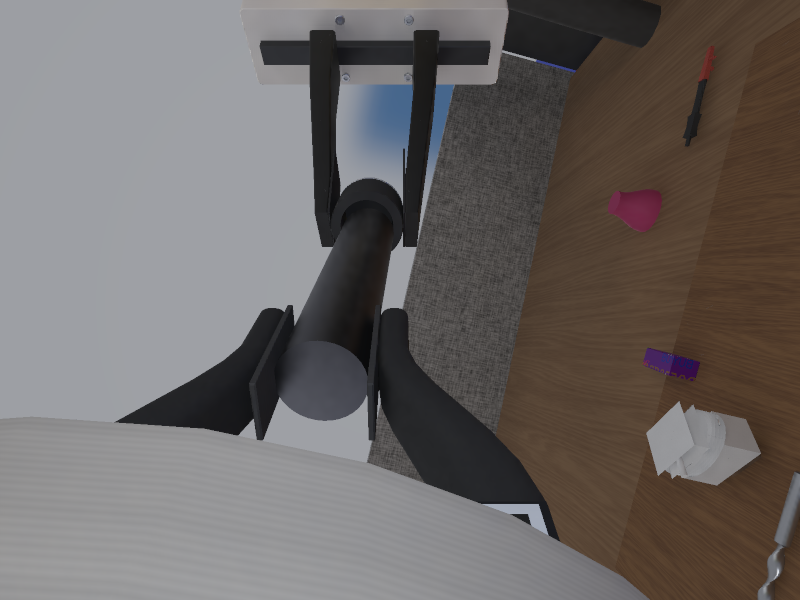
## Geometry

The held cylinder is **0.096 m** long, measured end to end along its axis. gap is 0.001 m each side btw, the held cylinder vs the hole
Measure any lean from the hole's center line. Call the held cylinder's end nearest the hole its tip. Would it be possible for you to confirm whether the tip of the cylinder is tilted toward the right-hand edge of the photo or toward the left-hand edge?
It is tilted toward the right-hand edge.
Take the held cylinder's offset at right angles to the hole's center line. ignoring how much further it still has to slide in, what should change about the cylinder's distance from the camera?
make it farther
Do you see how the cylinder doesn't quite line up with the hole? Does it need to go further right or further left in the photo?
It needs to go further left.
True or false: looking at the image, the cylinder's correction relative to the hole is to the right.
False
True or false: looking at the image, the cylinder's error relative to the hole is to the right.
True
